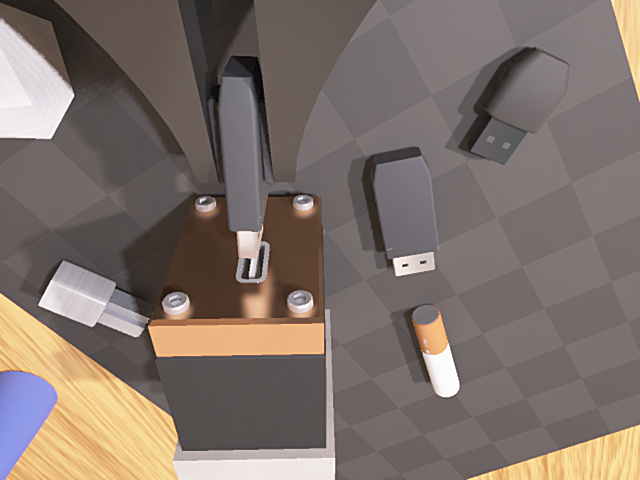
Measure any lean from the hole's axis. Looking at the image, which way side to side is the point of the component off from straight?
Left
